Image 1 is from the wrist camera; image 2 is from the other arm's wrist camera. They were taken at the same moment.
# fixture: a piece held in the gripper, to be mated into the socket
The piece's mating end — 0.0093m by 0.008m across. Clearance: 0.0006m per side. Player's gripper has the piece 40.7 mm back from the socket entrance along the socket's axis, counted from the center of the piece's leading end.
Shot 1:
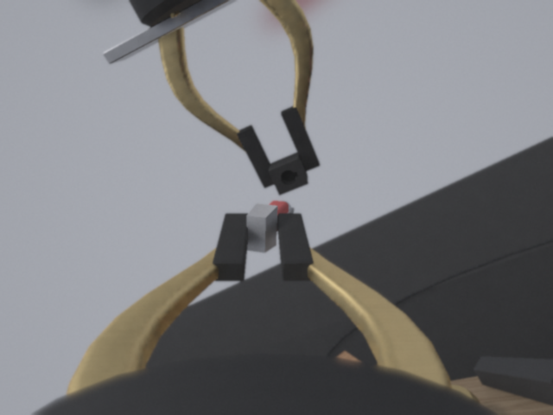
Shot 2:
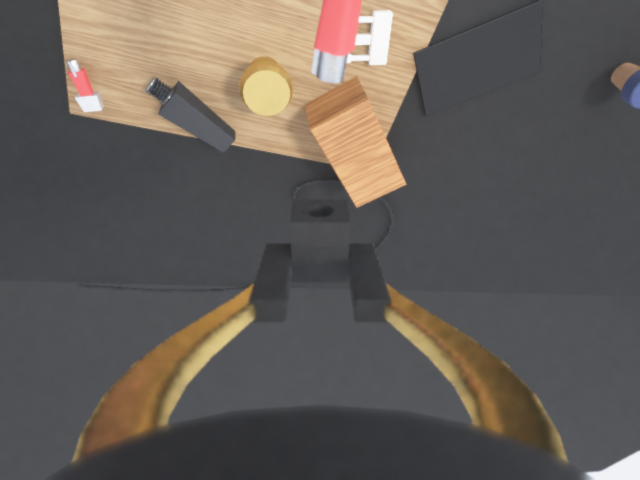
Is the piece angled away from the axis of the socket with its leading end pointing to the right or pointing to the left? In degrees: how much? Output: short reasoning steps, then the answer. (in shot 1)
Leading end at [283, 208]
30 mm back along its center line: [264, 226]
If it were straight, that would be at [280, 233]
The difference has a component of 16.5 px to the left
At about 2.45 px/mm, that's 16.5 / 2.45 = 6.7 mm
Its rear end leans asin(6.7 / 30) = 13° that way, so its leading end points to the right
=> 13 degrees right

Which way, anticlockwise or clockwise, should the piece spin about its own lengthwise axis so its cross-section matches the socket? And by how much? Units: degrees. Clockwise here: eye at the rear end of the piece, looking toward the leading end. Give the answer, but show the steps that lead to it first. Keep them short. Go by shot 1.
Across its leading end, its midline runs from [275, 207] to [292, 209]
Matched to the socket, that would run from [275, 211] to [291, 205]
So it's rolled about 25° clockwise
=> 25 degrees anticlockwise

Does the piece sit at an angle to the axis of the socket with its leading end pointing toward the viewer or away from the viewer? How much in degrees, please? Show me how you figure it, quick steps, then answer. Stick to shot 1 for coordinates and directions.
Leading end at [283, 208]
30 mm back along its center line: [264, 226]
If it were straight, that would be at [280, 233]
The difference has a component of 4.1 px toward the viewer
At about 2.25 px/mm, that's 4.1 / 2.25 = 1.8 mm
Its rear end leans asin(1.8 / 30) = 3° that way, so its leading end points away from the viewer
=> 3 degrees away

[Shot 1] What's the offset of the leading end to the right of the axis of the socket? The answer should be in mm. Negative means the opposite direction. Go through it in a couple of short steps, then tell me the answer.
Leading end at [283, 208], socket at [288, 177]
Gap along the axis ≈ 40.7 mm
Pushed straight in, it lands at [286, 185]
Its miss has a component of 0.4 px to the left
Scale that way ≈ 1.68 px/mm
Offset = 0.4 / 1.68 = 0.2 mm
=> -0.2

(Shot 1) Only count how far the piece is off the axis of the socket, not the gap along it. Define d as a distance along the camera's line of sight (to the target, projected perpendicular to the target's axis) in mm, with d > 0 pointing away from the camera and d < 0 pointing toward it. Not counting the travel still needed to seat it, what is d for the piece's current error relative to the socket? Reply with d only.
4.8

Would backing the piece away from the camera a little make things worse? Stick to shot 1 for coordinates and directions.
Yes
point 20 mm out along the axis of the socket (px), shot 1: [287, 187]
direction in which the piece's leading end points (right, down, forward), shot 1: [0.28, -0.24, 0.93]
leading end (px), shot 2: [329, 77]
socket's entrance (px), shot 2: [320, 210]
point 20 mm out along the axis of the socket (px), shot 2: [320, 152]
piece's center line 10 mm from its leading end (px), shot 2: [335, 40]
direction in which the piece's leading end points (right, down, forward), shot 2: [-0.16, 0.74, 0.65]
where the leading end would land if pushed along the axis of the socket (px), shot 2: [327, 205]

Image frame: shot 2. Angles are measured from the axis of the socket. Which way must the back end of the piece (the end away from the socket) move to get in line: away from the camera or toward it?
Away from the camera

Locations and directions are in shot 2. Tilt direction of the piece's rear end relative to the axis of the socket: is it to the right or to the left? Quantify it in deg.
9 degrees right
